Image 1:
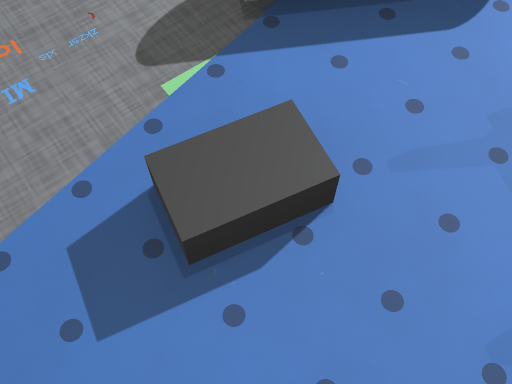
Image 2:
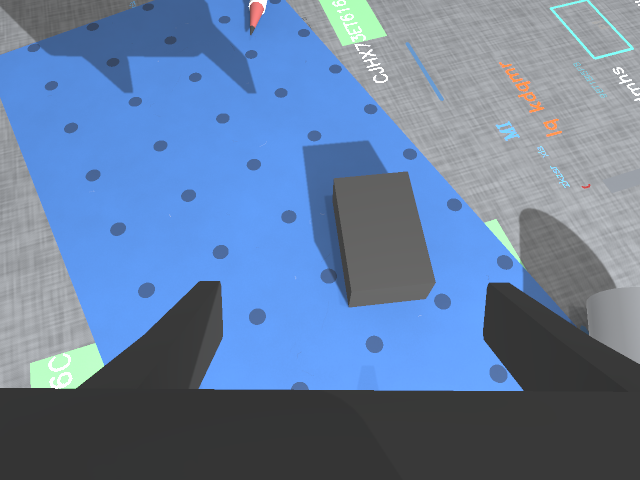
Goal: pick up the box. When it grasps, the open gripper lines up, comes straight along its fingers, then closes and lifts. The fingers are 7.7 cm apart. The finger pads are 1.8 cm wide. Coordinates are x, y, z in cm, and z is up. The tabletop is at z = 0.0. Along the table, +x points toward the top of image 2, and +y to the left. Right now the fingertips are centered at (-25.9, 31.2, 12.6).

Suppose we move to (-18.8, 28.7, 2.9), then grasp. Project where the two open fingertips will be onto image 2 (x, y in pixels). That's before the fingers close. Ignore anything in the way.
(313, 242) and (451, 243)

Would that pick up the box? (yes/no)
yes

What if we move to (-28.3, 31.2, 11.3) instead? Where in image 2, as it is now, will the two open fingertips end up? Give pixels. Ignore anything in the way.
(222, 401) and (483, 403)

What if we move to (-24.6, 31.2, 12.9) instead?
(224, 263) and (481, 265)

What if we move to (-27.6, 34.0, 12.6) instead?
(114, 367) and (393, 369)

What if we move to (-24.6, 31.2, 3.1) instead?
(261, 346) and (417, 347)
